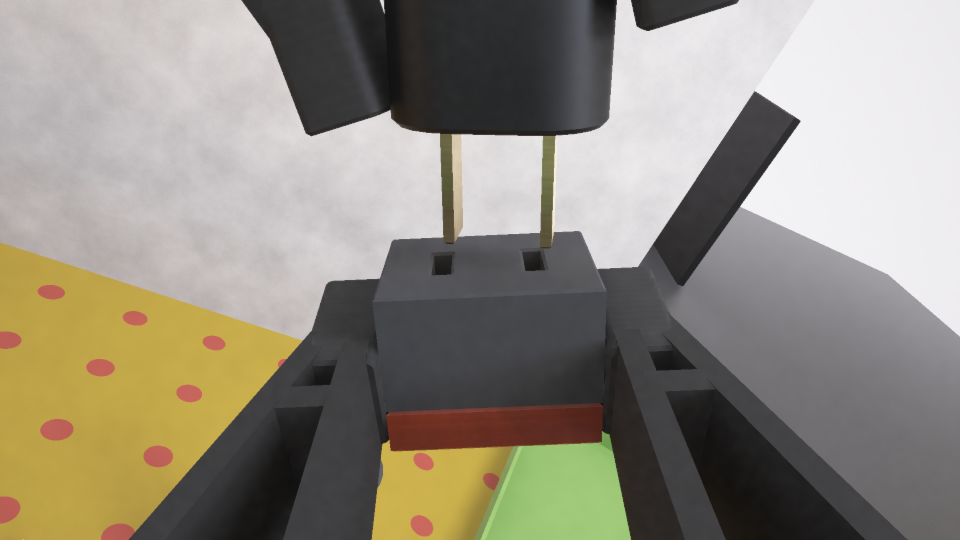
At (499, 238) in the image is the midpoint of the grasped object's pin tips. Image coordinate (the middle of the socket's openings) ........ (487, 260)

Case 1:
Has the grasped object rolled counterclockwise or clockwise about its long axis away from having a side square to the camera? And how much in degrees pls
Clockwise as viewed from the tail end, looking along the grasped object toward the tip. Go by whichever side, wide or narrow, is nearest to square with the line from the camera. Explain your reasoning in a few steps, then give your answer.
Across its tip, its midline runs from (448, 236) to (552, 241)
Square to the camera, that would run from (447, 238) to (552, 239)
So it's rolled about 7° clockwise
So: clockwise, 7 degrees
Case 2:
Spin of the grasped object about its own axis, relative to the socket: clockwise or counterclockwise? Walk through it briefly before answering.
Across its tip, its midline runs from (448, 236) to (552, 241)
Matched to the socket, that would run from (447, 239) to (552, 238)
So it's rolled about 9° clockwise
So: clockwise
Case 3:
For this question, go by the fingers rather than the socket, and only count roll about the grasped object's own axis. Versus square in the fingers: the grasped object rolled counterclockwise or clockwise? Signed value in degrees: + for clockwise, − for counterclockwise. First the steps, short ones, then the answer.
Across its tip, its midline runs from (448, 236) to (552, 241)
Square in the fingers, that would run from (448, 236) to (552, 241)
So it's rolled about 0°
So: 0
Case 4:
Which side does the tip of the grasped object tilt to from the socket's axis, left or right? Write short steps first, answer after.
Tip at (499, 238)
20 mm back along its center line: (500, 86)
If it were straight, that would be at (494, 86)
The difference has a component of 5.9 px right
At about 8.14 px/mm, that's 5.9 / 8.14 = 0.7 mm
Its tail end leans asin(0.7 / 20) = 2° that way, so its tip points left
So: left
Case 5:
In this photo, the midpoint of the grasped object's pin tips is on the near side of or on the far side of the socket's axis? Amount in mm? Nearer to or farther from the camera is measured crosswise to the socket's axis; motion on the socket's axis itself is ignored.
near side, 1.3 mm
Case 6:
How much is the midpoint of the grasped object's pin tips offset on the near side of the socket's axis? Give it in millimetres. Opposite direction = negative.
+1.3
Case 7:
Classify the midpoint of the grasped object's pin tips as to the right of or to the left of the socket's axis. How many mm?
right, 1.8 mm
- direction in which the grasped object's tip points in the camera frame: [0.01, 0.92, 0.40]
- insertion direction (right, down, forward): [0.05, 0.92, 0.40]
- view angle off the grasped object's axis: 69 degrees
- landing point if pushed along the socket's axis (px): (500, 264)
